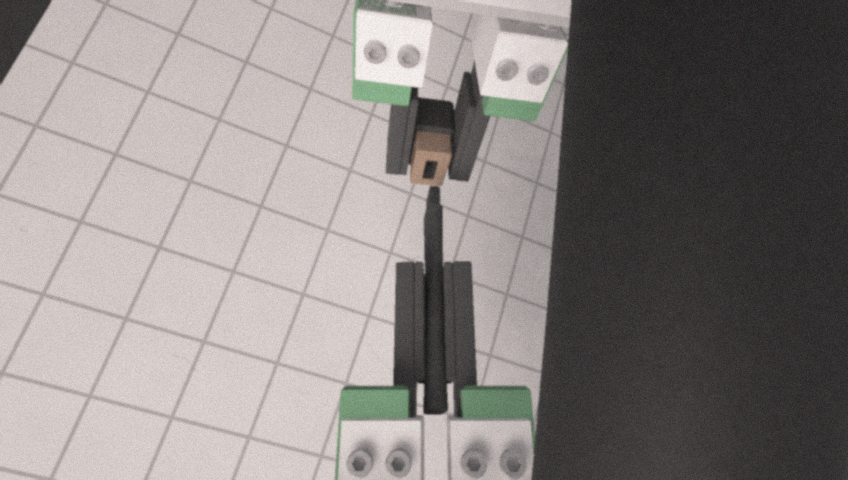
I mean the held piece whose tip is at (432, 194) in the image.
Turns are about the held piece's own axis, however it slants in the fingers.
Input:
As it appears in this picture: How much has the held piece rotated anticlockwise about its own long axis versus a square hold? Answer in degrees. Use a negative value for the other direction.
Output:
-9
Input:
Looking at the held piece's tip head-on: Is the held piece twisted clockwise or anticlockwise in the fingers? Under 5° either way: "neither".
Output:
Anticlockwise
